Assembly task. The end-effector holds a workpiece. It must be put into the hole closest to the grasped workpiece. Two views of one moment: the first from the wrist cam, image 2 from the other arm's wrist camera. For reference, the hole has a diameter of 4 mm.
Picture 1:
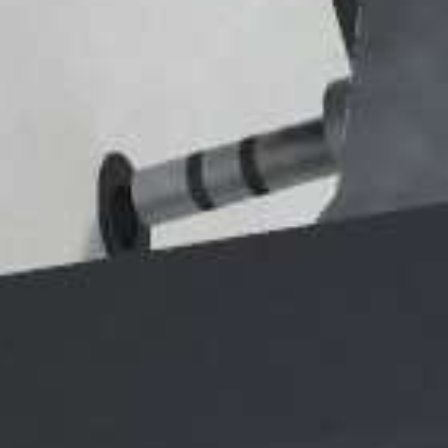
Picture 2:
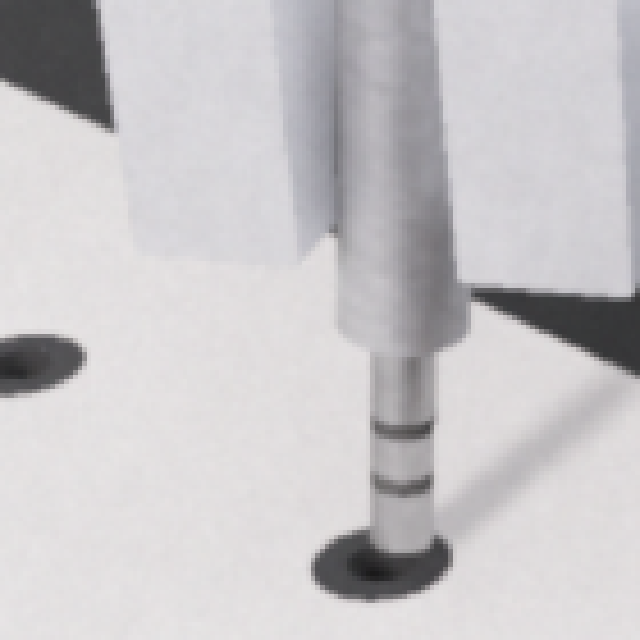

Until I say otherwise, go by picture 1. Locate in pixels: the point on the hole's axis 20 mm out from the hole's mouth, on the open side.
(439, 154)

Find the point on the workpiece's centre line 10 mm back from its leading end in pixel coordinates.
(287, 157)

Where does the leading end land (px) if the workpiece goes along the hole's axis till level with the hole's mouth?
(115, 204)

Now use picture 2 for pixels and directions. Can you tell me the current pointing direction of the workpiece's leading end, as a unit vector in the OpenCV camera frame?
[-0.06, 0.79, 0.61]

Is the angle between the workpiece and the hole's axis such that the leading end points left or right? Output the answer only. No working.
left

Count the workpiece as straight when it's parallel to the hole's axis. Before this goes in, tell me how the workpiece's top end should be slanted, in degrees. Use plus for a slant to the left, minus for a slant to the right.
+6°

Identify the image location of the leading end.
(401, 544)

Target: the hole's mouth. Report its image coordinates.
(381, 563)

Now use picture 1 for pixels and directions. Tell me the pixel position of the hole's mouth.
(123, 217)

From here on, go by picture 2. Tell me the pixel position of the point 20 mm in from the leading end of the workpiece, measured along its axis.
(404, 220)

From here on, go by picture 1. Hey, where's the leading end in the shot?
(137, 200)

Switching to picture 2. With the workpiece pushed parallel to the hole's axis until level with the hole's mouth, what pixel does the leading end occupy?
(404, 566)

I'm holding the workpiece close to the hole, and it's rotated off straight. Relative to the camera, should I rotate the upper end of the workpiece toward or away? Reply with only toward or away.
away

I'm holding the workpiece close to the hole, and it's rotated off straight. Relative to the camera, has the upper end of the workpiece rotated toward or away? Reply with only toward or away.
toward

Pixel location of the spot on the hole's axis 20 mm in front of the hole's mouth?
(341, 237)

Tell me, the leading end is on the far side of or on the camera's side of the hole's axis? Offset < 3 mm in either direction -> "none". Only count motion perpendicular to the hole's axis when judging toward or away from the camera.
none

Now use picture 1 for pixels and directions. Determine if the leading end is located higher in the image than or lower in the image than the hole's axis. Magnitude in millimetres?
0.9 mm higher

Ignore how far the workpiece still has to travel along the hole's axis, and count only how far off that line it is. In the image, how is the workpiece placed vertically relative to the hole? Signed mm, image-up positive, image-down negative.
+0.9 mm

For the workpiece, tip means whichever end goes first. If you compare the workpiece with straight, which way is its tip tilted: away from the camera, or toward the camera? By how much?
Away from the camera, 5 degrees

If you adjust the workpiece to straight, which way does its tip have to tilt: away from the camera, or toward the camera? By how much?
Toward the camera, 5 degrees
